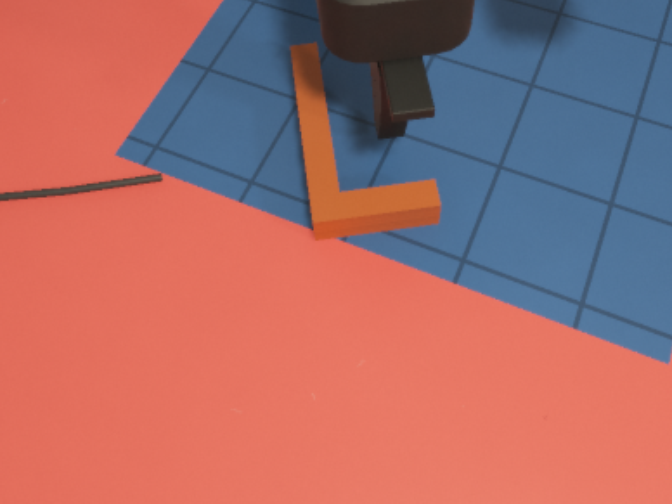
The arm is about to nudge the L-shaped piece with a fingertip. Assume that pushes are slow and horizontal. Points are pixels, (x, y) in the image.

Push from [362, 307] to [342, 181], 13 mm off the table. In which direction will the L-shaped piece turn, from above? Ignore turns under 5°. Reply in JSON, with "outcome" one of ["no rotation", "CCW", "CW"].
{"outcome": "no rotation"}
